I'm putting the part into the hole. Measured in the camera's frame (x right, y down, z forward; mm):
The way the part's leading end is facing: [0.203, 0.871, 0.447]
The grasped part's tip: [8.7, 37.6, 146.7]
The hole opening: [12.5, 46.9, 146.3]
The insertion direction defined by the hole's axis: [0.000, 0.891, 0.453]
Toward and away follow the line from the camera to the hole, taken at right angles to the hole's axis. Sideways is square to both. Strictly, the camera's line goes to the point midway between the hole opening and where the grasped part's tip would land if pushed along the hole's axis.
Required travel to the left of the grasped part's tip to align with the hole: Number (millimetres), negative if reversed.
-4
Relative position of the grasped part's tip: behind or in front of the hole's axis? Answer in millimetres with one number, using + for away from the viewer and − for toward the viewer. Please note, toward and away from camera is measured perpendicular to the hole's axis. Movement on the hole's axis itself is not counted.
4
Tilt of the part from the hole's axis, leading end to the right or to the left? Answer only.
Right
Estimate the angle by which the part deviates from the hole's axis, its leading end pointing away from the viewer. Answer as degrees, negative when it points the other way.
1.3
